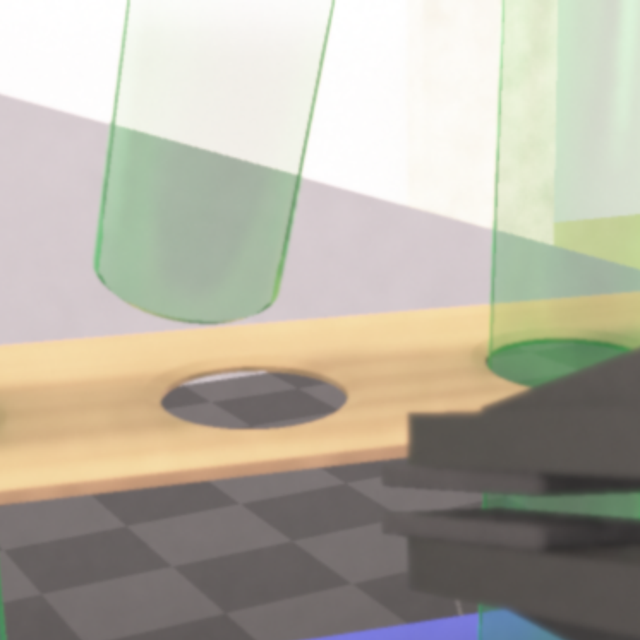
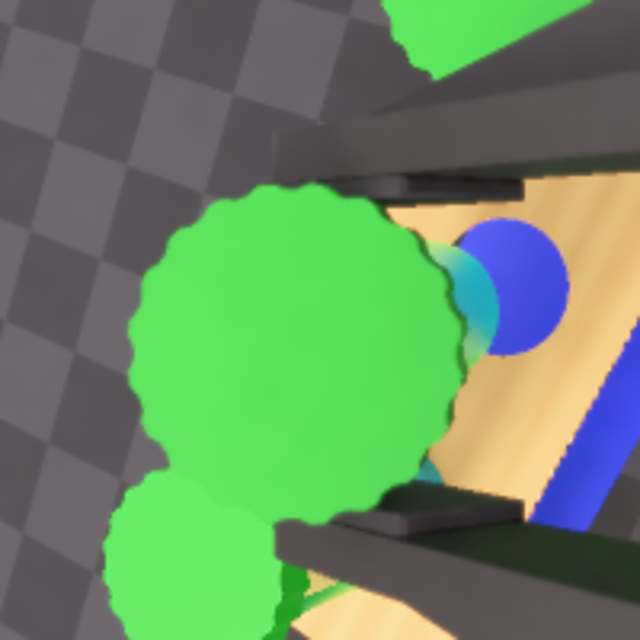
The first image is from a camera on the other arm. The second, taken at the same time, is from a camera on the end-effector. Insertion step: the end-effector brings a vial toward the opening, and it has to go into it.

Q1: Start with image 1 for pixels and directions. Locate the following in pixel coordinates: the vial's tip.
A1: (186, 280)
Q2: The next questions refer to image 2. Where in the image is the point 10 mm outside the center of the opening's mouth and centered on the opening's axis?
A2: (479, 287)
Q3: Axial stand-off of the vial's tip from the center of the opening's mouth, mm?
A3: 12.9 mm
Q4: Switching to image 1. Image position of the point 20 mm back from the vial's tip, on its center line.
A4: (211, 124)
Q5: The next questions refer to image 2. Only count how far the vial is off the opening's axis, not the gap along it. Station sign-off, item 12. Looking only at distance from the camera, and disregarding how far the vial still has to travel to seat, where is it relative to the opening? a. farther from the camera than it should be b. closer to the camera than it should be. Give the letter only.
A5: a
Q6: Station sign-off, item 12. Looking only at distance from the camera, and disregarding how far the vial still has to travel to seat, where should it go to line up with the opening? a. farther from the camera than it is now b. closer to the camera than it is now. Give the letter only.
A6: b
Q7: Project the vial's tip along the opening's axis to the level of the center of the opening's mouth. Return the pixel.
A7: (458, 309)
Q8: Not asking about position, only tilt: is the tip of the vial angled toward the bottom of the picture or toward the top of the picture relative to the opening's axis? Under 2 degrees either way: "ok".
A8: ok
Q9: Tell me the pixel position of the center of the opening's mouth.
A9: (500, 287)
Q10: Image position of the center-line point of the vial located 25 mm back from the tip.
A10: (411, 316)
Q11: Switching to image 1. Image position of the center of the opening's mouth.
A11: (254, 390)
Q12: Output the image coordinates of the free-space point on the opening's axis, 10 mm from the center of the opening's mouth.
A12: (252, 310)
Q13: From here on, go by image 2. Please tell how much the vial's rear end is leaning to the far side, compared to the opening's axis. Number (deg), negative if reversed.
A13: -16
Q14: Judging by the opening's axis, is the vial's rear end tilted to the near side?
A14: Yes
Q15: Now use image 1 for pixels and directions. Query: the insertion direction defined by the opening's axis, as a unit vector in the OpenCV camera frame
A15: [-0.02, 0.93, 0.35]
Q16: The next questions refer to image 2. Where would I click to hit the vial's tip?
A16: (428, 310)
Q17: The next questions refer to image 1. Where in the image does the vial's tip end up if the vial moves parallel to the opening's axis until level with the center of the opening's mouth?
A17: (190, 383)
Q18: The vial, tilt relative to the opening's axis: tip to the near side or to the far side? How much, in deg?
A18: 13 degrees to the far side
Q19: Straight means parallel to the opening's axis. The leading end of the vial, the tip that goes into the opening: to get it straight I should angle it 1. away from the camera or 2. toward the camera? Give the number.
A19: 2
